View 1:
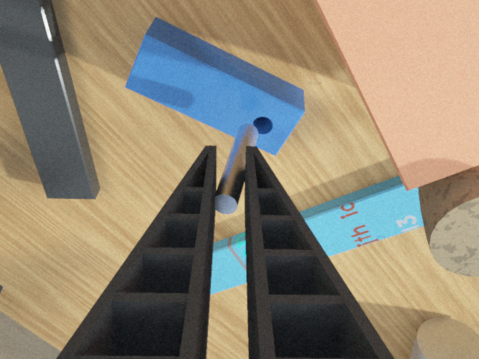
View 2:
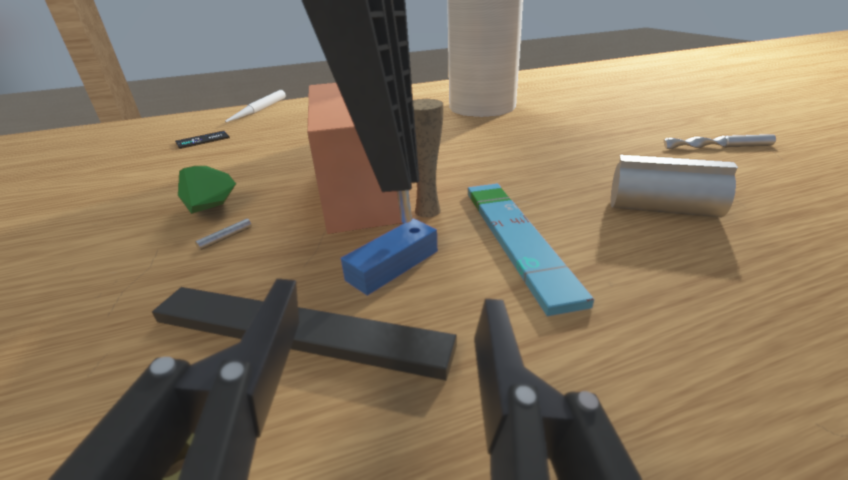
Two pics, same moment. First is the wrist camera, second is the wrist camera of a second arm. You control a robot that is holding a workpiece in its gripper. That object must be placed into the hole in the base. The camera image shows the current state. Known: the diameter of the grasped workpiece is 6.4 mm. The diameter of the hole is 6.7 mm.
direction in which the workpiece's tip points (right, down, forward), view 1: [0.18, -0.59, 0.79]
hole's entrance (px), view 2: (414, 230)
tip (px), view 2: (406, 219)
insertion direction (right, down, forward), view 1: [0.07, -0.60, 0.79]
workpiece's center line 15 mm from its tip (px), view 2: (403, 196)
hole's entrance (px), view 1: (262, 125)
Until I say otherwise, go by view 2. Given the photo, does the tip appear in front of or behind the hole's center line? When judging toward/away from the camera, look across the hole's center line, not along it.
in front
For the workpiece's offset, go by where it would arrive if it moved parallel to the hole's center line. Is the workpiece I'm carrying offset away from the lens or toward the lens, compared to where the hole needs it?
It's offset toward the lens.
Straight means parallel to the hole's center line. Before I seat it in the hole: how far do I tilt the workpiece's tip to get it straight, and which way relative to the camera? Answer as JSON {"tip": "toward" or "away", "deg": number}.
{"tip": "toward", "deg": 6}
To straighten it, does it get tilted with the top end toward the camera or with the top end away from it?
Top away
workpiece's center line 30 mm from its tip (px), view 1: (228, 192)
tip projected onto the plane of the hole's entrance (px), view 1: (249, 117)
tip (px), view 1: (247, 132)
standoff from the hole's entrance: 9 mm
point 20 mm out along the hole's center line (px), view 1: (260, 160)
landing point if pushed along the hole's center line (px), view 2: (407, 233)
